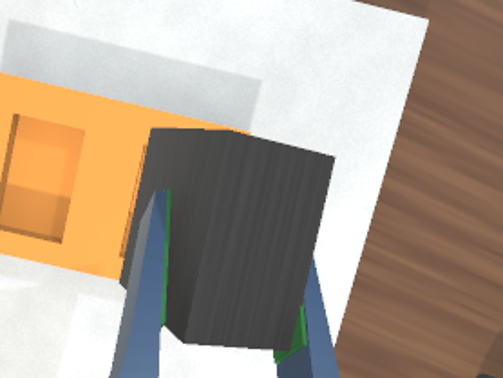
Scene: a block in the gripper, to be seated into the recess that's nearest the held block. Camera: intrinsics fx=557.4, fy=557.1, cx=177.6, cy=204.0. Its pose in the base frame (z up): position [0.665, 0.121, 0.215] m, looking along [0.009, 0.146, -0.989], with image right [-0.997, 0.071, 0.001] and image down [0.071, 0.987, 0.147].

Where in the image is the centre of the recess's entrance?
(166,209)

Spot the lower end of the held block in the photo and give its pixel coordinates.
(178,213)

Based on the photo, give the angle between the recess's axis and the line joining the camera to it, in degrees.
9 deg

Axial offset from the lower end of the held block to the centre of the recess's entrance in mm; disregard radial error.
Can't tell exactly from nearly end-on: about 42 to 63 mm. A look from the side would settle it.

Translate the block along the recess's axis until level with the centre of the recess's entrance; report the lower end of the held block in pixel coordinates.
(177,190)

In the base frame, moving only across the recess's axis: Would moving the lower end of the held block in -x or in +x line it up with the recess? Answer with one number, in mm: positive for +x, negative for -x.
4.7

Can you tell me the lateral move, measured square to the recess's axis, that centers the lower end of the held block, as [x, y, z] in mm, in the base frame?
[4.7, 6.6, 0.0]

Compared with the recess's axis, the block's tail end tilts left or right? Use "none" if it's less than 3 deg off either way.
Right

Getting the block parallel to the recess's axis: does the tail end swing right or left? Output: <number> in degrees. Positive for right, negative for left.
-22

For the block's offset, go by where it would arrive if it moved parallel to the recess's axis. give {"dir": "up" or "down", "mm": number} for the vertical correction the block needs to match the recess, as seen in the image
{"dir": "down", "mm": 6.9}

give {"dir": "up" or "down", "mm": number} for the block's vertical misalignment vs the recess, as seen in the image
{"dir": "up", "mm": 6.9}

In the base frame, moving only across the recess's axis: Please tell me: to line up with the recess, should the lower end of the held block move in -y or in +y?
+y

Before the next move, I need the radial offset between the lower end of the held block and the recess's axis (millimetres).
8.1 mm
